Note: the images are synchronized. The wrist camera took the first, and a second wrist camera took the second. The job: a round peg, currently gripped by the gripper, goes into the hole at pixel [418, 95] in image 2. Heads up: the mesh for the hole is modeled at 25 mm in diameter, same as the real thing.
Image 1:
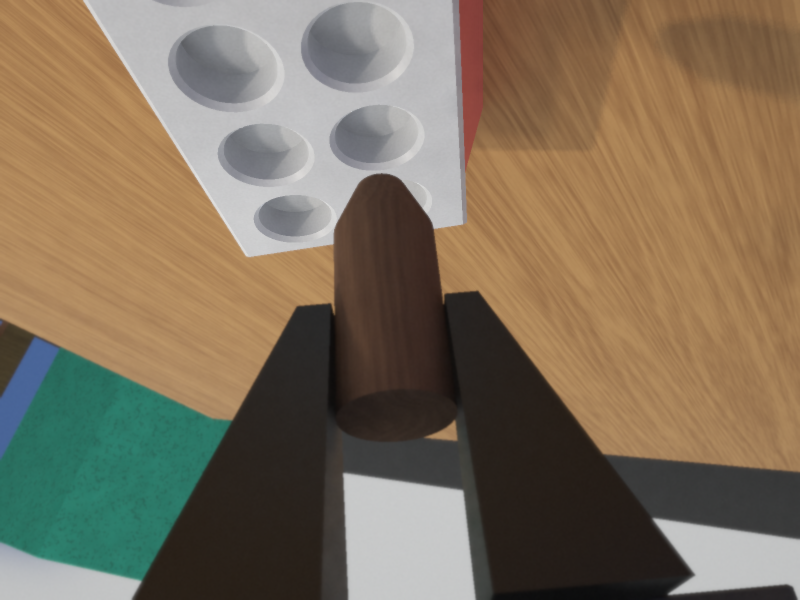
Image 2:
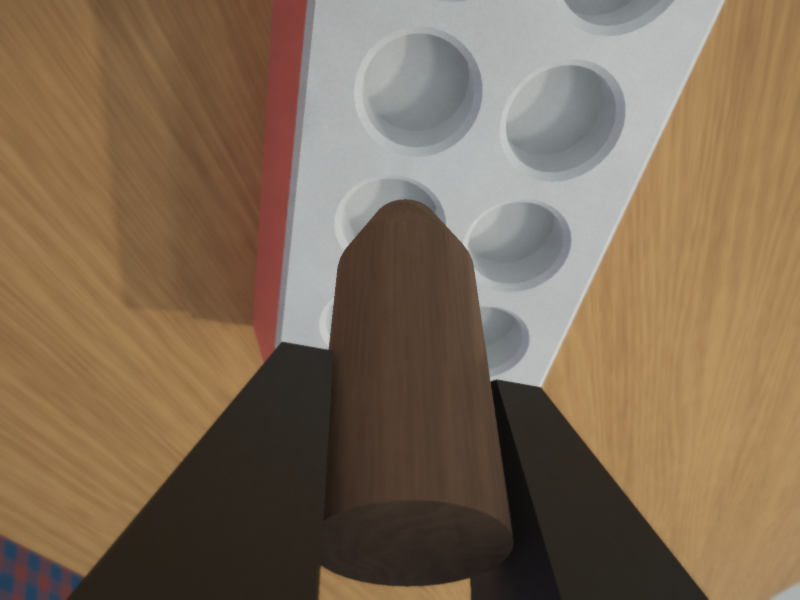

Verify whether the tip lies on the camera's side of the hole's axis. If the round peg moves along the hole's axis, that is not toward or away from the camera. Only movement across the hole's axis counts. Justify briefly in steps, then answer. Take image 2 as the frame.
Image 2: tip at [404, 226], hole at [418, 95]
Image 1: tip at [380, 191], hole at [377, 139]
Let g be the gap along the axis, d the offset away from image 2's camera, and s the offset to the right in image 2
s ≈ -4.6 mm
In image 2 it looks 23.3 mm out along the axis: 0.3 g + 0.95 d + 0.05 s = 23.3
In image 1 it looks 12.8 mm out along the axis: 0.75 g - 0.63 d + 0.22 s = 12.8
Solving: g = 31.0 mm, d = 15.0 mm
Answer: No

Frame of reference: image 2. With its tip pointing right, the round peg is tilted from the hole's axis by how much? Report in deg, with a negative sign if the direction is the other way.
1

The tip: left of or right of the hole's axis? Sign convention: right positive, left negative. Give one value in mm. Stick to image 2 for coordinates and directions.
-4.6

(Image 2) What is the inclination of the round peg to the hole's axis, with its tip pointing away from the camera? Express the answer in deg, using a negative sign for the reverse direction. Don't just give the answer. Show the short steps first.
If it were straight, the round peg would be seen about 29° from end-on
It's seen about 37° from end-on
Its back end leans 37 - 29 = 8° away from the camera, so its tip points towards the camera
Answer: -8
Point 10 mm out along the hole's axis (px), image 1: [380, 166]
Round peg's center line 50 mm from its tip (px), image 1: [393, 364]
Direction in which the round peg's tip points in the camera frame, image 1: [-0.07, -0.81, 0.58]
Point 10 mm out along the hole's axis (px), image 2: [420, 111]
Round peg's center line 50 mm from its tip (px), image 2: [408, 457]
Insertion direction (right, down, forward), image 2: [-0.01, -0.60, 0.80]
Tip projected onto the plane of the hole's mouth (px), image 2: [402, 161]
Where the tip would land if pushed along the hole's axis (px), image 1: [370, 101]

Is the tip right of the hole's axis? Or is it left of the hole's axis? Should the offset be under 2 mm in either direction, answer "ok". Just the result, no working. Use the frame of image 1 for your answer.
ok

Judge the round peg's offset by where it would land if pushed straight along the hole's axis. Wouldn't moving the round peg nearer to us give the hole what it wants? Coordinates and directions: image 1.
No

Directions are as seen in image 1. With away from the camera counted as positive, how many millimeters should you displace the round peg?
15.6 mm
